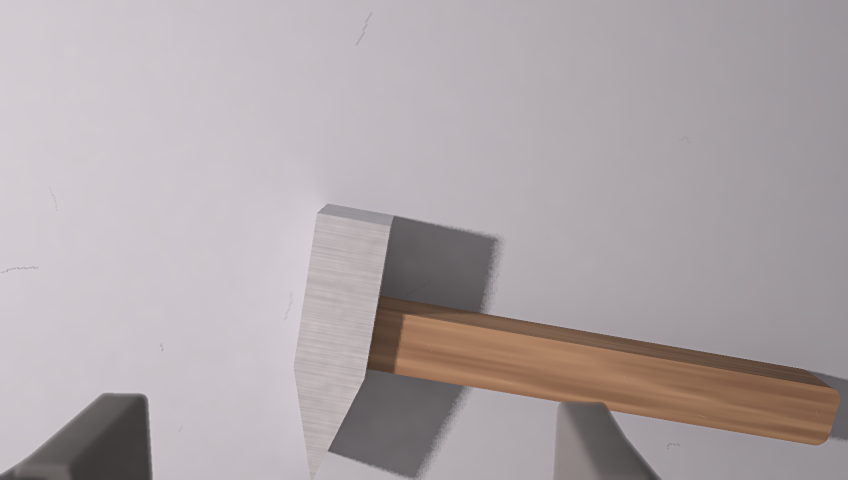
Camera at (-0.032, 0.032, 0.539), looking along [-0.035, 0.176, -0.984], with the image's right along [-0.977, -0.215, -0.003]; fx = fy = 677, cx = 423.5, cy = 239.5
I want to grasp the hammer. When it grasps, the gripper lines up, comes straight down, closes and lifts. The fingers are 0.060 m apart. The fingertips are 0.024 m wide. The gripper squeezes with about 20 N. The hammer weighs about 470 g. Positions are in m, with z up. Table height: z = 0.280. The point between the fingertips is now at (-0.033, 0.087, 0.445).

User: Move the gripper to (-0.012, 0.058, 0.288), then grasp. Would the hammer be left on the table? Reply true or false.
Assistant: true

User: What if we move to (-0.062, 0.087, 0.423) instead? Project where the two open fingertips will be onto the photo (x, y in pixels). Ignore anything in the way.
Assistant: (357, 446) and (684, 451)

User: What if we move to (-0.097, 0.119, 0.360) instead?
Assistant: (477, 463) and (687, 467)

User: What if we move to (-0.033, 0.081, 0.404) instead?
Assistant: (236, 345) and (524, 350)

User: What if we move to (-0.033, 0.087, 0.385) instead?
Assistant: (253, 344) and (506, 348)

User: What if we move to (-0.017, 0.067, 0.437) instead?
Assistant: (93, 312) and (477, 319)

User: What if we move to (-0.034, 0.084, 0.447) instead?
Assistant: (155, 465) and (564, 473)
